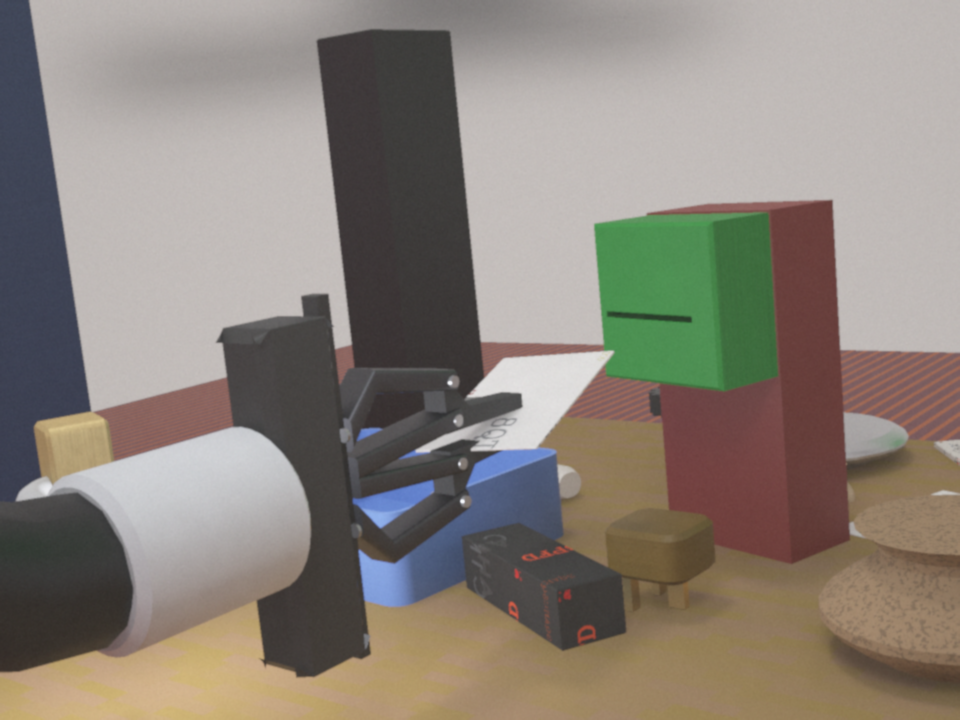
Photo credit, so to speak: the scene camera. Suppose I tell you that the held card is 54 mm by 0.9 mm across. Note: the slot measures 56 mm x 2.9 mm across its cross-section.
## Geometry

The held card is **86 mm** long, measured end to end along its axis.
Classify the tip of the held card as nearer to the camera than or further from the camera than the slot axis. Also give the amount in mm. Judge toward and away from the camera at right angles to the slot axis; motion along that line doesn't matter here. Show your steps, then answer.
Tip at [558, 355], slot at [647, 317]
Gap along the axis ≈ 55.7 mm
Pushed straight in, it lands at [648, 334]
Its miss has a component of 2.4 px further from the camera
Scale that way ≈ 1.48 px/mm
Offset = 2.4 / 1.48 = 1.6 mm
Final answer: 1.6 mm further
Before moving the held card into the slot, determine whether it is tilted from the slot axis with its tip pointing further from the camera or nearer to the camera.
further
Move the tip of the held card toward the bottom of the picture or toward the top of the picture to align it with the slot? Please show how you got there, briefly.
Tip at [558, 355], slot at [647, 317]
Gap along the axis ≈ 55.7 mm
Pushed straight in, it lands at [648, 334]
Its miss has a component of 17.5 px toward the bottom of the picture
Scale that way ≈ 2.15 px/mm
Offset = 17.5 / 2.15 = 8.1 mm
Final answer: up
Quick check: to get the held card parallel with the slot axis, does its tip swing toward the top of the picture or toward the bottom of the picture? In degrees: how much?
19° down
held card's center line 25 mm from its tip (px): [535, 380]
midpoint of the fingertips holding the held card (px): [513, 415]
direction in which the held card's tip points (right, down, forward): [0.42, -0.43, 0.80]
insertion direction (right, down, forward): [0.80, -0.18, 0.58]
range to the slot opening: 59.7 cm
